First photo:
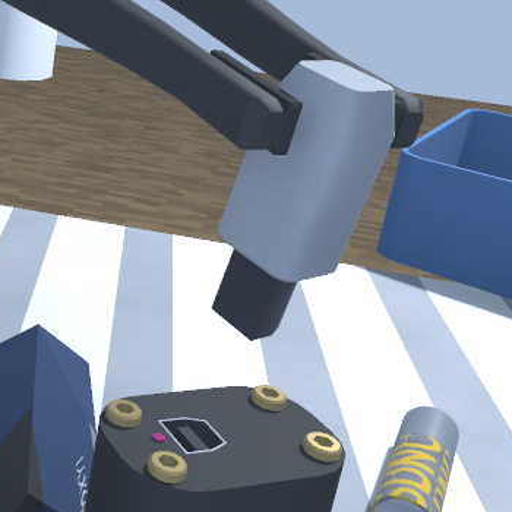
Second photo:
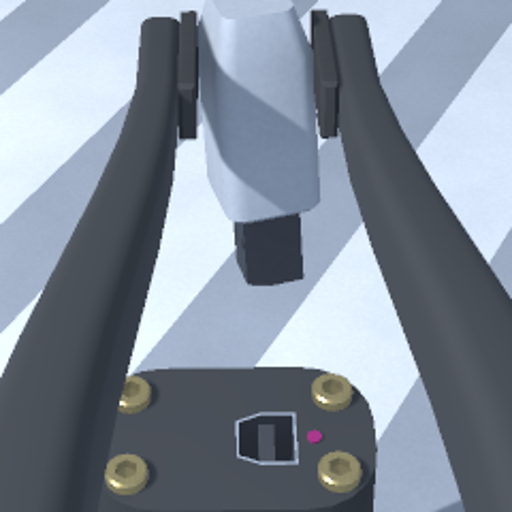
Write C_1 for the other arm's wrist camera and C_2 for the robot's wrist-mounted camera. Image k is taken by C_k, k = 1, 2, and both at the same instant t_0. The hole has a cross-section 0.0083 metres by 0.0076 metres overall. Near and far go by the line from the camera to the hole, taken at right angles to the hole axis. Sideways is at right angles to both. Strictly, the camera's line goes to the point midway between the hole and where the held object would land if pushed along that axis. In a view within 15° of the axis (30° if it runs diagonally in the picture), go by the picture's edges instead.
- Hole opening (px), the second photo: (266, 438)
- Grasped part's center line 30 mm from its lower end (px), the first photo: (319, 140)
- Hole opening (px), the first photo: (194, 434)
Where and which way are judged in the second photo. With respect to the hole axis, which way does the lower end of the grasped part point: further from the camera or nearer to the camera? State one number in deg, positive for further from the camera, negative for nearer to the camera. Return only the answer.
-8
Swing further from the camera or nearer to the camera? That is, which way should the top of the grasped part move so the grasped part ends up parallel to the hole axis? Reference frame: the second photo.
Nearer
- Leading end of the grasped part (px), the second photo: (268, 269)
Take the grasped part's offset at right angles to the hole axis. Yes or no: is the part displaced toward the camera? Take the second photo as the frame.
No
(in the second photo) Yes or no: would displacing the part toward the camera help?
Yes
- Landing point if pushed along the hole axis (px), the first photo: (216, 462)
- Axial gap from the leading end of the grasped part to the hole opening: 24.7 mm
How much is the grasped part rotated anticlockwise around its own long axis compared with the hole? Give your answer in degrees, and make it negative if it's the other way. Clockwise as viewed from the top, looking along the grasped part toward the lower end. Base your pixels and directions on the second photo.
14
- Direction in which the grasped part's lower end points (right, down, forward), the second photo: [0.08, 0.90, 0.42]
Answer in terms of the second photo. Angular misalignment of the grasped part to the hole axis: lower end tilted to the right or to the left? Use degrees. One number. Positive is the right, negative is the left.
4
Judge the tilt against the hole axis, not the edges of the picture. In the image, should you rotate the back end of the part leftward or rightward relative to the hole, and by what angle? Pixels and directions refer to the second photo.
Rightward, 4°
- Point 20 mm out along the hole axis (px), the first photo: (216, 325)
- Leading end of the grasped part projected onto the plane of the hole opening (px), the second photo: (267, 398)
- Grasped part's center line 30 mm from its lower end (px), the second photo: (254, 67)
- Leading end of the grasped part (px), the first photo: (247, 321)
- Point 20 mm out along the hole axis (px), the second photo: (267, 334)
